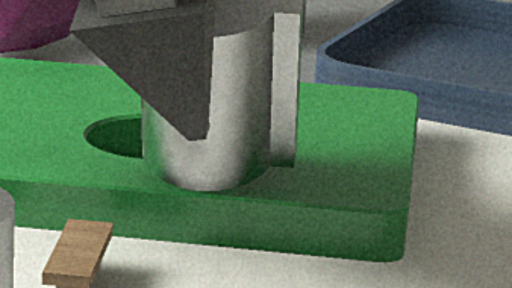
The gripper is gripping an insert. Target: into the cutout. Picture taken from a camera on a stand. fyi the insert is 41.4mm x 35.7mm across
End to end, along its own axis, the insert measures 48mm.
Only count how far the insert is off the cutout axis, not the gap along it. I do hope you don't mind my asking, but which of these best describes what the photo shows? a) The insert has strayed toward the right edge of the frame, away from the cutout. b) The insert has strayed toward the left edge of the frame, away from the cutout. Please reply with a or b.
a

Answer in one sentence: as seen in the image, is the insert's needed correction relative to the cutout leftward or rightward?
Its needed correction is leftward.

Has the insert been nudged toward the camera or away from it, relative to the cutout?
Toward it

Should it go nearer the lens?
No

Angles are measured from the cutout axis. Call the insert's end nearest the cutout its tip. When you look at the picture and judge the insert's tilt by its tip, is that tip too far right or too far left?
The tip is too far right.

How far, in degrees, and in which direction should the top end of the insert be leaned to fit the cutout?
2.8° to the right

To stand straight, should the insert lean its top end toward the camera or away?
away

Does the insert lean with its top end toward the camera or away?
toward
